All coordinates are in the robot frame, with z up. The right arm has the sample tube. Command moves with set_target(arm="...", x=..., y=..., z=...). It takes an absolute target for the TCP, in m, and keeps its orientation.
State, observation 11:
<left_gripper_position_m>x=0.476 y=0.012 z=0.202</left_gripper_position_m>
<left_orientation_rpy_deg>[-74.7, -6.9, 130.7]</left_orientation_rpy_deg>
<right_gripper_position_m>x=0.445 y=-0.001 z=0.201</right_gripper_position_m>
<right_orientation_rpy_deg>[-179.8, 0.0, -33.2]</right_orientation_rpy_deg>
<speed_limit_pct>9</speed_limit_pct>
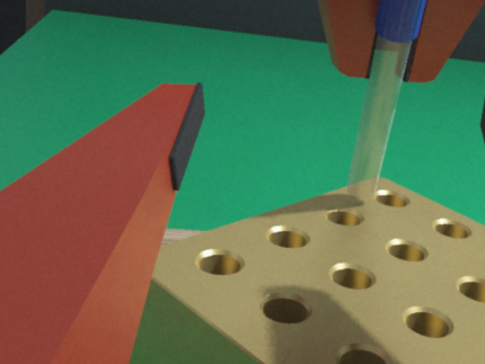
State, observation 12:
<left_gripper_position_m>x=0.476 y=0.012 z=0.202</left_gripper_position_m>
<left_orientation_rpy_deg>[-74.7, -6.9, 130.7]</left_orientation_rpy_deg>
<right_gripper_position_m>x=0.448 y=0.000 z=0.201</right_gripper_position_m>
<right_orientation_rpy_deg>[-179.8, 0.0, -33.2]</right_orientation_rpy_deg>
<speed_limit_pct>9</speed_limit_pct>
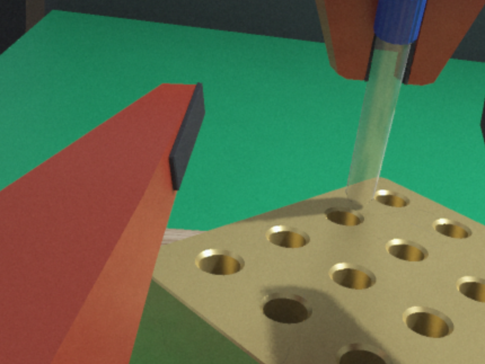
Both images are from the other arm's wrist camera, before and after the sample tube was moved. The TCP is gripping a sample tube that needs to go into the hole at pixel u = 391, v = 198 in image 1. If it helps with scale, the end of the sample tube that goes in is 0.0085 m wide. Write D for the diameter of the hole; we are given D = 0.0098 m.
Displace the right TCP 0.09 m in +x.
set_target(arm="right", x=0.538, y=0.000, z=0.201)

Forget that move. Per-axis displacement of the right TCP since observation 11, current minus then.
x=0.003 y=0.001 z=0.000

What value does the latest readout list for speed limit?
9%
